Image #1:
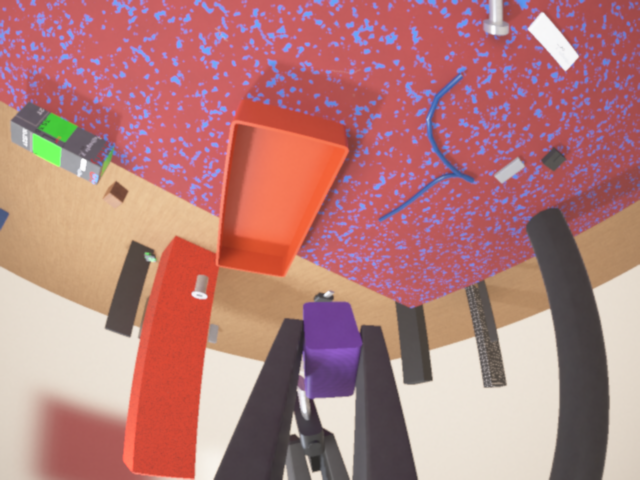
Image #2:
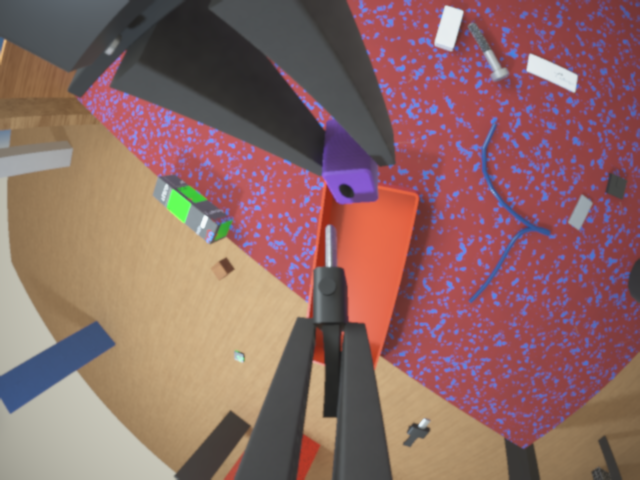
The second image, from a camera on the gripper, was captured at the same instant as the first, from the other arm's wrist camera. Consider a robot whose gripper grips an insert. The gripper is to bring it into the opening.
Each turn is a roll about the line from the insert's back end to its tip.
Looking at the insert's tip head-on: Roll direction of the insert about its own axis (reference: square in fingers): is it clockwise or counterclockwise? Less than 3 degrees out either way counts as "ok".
clockwise
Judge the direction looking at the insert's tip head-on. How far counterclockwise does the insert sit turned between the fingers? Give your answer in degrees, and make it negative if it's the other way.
-7
